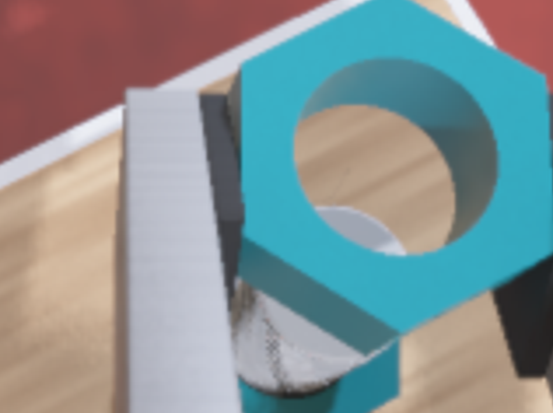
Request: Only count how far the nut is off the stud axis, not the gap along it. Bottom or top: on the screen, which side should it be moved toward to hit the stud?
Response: bottom
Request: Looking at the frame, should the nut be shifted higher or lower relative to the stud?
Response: Lower
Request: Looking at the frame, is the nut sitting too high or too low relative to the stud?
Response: Too high
